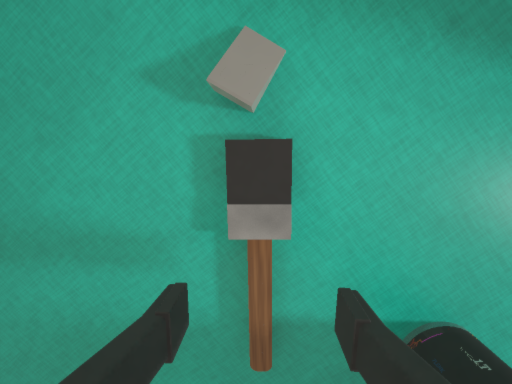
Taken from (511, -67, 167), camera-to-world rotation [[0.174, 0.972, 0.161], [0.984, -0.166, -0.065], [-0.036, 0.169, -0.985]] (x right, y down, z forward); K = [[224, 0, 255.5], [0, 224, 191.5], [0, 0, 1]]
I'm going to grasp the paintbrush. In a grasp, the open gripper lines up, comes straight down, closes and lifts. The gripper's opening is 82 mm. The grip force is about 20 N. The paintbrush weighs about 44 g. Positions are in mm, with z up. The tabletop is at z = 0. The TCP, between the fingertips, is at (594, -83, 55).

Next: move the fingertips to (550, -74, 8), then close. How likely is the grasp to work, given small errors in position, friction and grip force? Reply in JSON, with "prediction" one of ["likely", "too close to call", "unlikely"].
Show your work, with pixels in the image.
Open fingertips: (208, 206) and (320, 209)
Their height above the table: 8 mm
Way in: clear.
The fingers overlap it by 5 mm from their tips.
Width at the pads: 45 mm
Once gripped, the pads press on it head-on.
Weight: about 44 g
Center of mass: (259, 239), 26 mm horizontally from the middle of where it's gripped
The pads can hold that.
Answer: {"prediction": "likely"}
